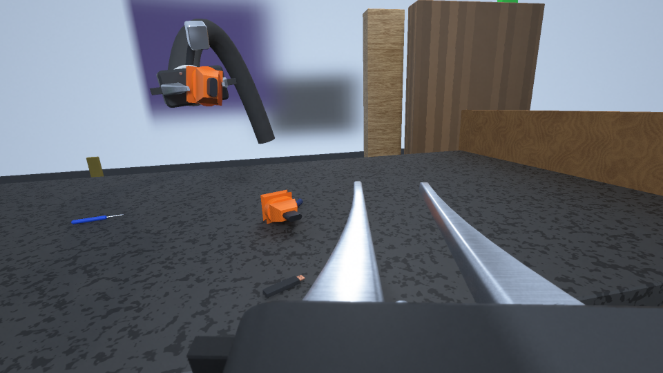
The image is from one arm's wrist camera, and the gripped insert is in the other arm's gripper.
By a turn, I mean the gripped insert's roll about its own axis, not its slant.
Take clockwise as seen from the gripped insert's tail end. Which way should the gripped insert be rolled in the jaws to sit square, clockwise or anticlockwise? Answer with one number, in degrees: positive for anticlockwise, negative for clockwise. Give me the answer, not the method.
-15
